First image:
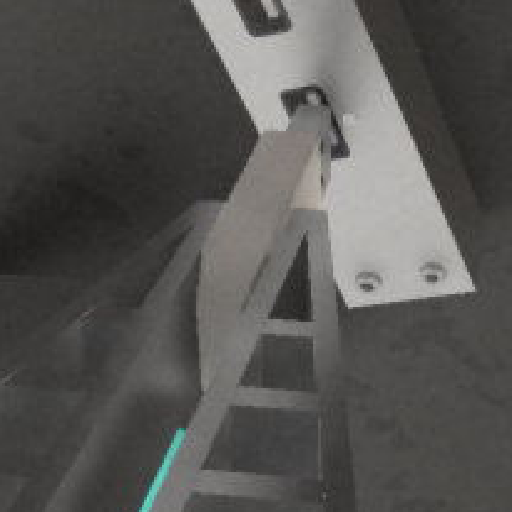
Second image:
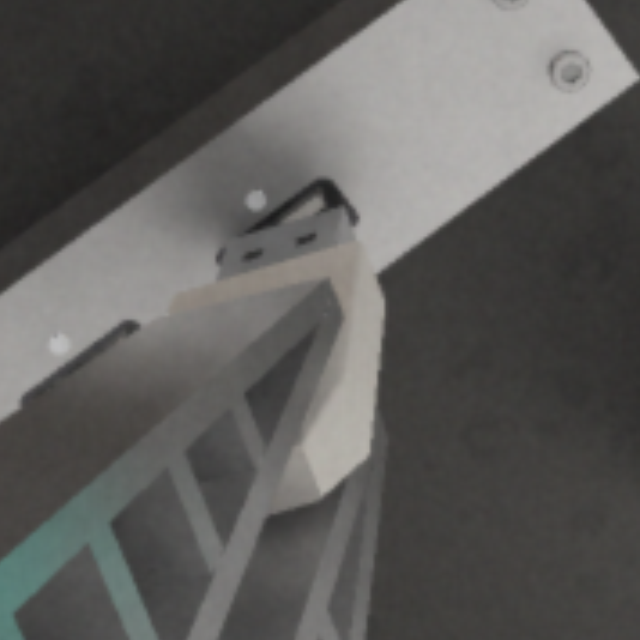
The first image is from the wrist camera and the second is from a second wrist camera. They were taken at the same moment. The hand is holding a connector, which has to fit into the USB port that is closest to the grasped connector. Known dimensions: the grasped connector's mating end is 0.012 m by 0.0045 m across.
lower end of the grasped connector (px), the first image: (315, 140)
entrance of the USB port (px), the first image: (315, 124)
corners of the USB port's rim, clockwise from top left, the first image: (283, 94), (316, 88), (346, 153), (314, 159)
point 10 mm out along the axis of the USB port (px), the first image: (301, 173)
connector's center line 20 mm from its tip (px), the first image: (277, 224)
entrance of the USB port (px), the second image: (288, 238)
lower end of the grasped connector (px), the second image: (293, 241)
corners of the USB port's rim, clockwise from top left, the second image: (221, 257), (324, 182), (353, 219), (252, 294)
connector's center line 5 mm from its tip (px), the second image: (287, 264)
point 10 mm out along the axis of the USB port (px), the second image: (293, 275)
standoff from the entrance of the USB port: 2.7 mm
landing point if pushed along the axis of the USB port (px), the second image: (291, 232)
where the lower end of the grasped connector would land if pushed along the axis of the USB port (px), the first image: (319, 127)
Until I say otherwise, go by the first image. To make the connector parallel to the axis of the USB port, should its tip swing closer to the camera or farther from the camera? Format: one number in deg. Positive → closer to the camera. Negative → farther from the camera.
9
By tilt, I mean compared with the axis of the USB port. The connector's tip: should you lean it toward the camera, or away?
toward
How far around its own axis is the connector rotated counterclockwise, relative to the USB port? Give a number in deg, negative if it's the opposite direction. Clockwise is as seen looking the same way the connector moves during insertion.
-17
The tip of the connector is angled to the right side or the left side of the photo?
It is angled to the right side.
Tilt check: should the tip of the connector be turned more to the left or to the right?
left
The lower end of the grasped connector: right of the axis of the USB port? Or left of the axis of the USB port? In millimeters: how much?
0.6 mm right
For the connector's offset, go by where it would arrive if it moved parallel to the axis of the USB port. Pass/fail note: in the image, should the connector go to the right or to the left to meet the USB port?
To the left
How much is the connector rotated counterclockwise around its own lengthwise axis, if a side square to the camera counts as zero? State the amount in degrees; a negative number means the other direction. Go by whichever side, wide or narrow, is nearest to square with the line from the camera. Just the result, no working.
21
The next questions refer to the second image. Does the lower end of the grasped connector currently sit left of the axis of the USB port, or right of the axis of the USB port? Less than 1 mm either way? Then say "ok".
ok
